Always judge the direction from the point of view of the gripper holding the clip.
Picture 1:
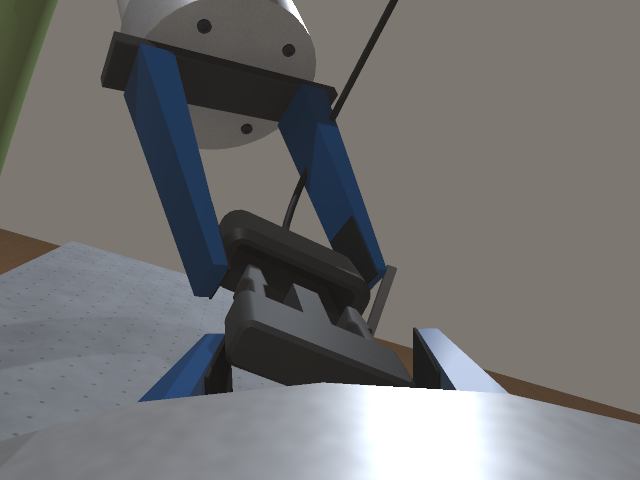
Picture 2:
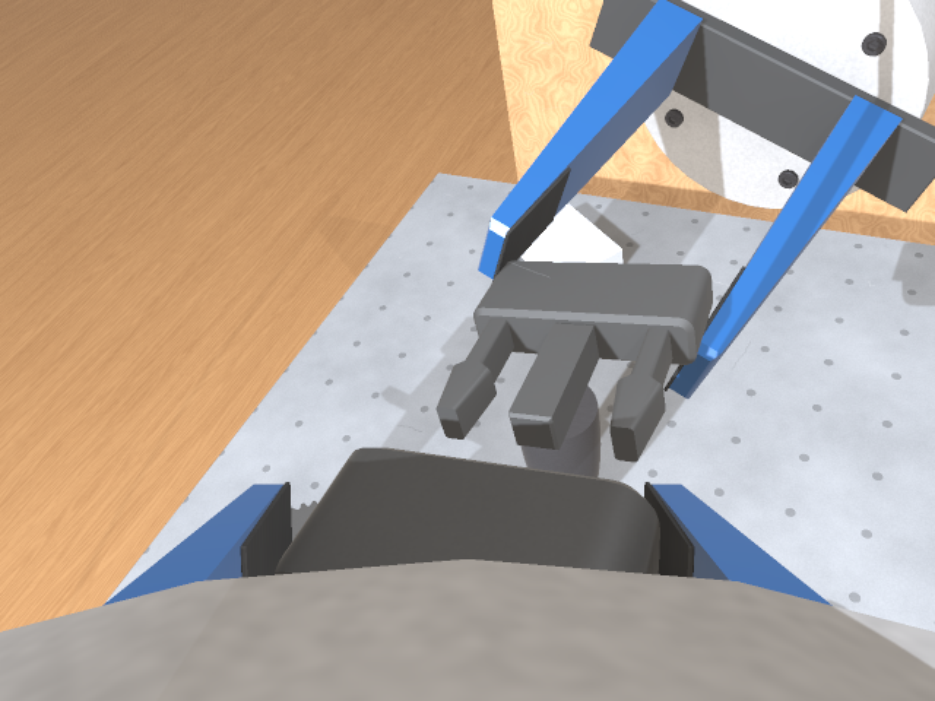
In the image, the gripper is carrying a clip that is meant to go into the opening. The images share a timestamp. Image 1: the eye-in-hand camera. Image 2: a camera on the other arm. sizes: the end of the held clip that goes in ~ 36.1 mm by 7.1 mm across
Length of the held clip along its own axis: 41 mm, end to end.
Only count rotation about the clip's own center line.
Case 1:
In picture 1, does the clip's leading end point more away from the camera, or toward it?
away
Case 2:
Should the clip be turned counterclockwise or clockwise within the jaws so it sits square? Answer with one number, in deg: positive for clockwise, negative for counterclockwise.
-28.6
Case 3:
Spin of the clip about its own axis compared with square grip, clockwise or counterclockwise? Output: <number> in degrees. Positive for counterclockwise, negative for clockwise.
-28.6
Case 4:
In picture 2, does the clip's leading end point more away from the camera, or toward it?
toward
